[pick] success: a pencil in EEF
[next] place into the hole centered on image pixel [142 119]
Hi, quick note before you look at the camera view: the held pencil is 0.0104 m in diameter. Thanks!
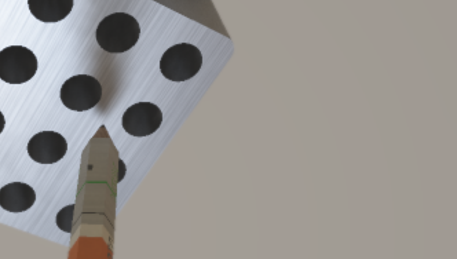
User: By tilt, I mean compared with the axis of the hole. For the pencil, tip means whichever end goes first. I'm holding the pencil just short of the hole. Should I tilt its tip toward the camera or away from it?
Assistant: Toward the camera.
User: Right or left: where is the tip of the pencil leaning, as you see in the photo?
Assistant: right
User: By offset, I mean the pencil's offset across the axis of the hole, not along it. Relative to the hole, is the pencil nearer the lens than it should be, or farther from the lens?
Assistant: Nearer
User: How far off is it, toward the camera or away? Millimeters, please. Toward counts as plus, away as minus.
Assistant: +3.3 mm
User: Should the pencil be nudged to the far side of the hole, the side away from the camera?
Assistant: Yes
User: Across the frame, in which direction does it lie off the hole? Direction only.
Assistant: left
